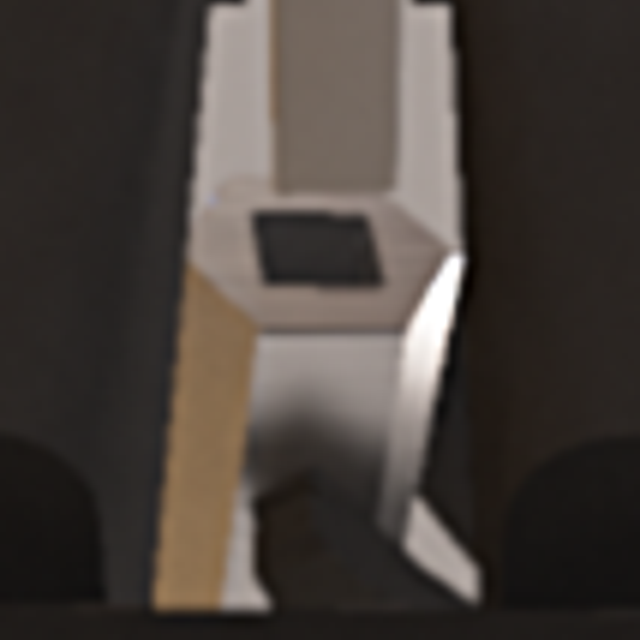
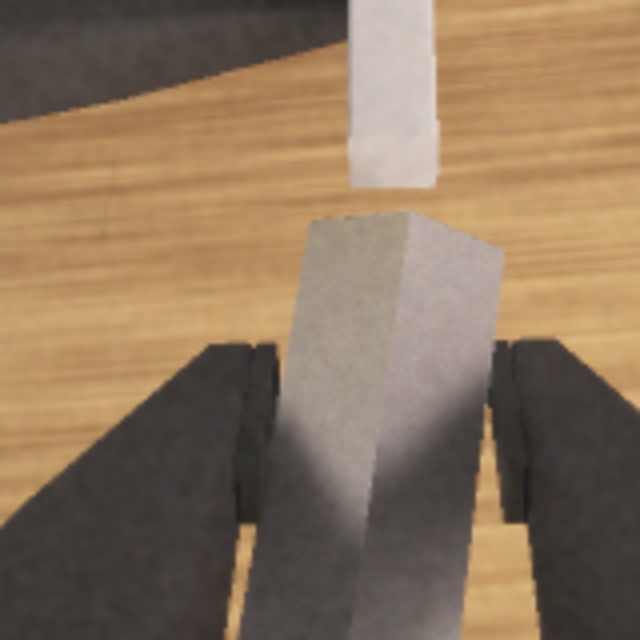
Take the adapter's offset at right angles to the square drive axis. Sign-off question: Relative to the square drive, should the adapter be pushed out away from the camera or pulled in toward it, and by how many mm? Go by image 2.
In toward the camera, 1.3 mm
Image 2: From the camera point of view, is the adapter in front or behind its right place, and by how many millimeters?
Behind, 1.3 mm
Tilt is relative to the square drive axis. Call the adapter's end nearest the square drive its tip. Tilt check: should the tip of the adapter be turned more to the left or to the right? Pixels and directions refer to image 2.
left
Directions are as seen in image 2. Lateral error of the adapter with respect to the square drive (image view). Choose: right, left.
Right
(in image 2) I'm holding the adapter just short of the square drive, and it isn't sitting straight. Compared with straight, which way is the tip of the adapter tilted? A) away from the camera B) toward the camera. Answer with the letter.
B
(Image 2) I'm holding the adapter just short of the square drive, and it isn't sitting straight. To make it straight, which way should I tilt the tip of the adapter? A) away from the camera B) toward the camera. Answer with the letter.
A
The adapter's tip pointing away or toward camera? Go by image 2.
toward
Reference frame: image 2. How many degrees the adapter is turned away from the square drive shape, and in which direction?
5° clockwise
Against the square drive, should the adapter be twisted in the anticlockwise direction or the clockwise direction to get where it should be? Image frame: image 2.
anticlockwise
